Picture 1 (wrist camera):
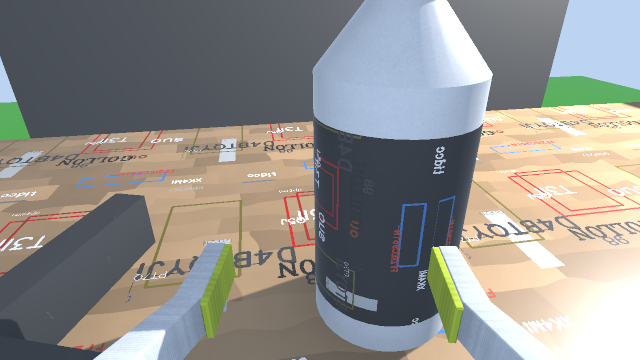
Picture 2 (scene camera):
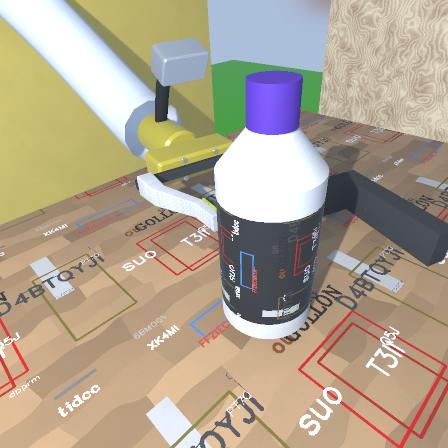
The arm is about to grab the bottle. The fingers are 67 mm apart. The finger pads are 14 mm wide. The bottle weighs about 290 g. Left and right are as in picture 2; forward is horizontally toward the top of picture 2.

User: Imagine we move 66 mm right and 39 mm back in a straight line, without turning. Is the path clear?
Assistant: No.
